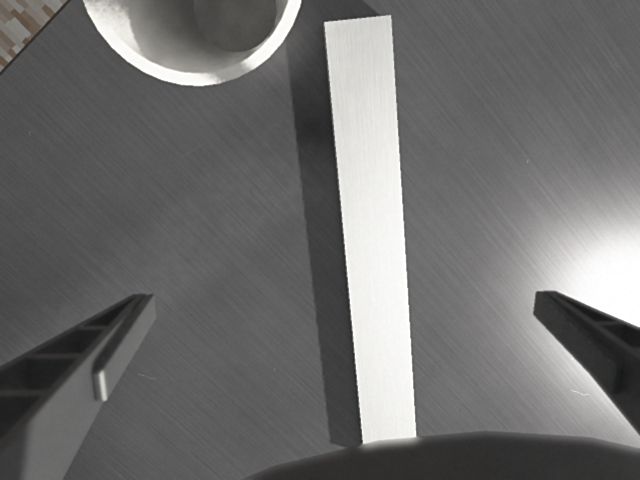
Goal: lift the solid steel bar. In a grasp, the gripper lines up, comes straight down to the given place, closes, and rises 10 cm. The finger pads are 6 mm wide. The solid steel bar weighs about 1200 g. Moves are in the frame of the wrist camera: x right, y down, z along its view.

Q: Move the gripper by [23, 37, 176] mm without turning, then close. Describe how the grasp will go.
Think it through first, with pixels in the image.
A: Open fingertips: [291, 335] and [454, 333]
Their height above the table: 12 mm
Way in: clear.
The fingers overlap it by 8 mm from their tips.
Width at the pads: 30 mm
Once gripped, the pads press on it about 5° from head-on.
Weight: about 1200 g
Center of mass: [374, 267], 39 mm horizontally from the middle of where it's gripped
That's more twist than the pads can resist.
Answer: It swings in the fingers, since they grip too far from its center of mass.

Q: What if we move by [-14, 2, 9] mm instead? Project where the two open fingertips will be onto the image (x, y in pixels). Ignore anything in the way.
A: [110, 307] and [465, 304]

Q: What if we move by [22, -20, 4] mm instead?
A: [249, 221] and [614, 220]

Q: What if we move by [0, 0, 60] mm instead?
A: [206, 285] and [467, 283]
